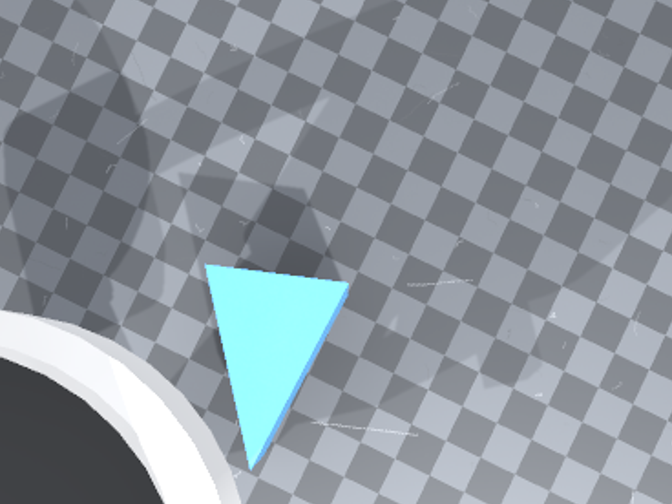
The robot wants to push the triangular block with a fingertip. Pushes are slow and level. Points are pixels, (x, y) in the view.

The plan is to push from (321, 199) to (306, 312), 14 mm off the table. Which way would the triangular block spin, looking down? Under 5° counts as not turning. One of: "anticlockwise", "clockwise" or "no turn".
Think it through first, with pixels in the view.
In the view, it goes mostly down.
The center of mass is at (274, 341).
The push's line passes right of the center of mass.
Pushing down, right of the center of mass, turns it clockwise.
Answer: clockwise
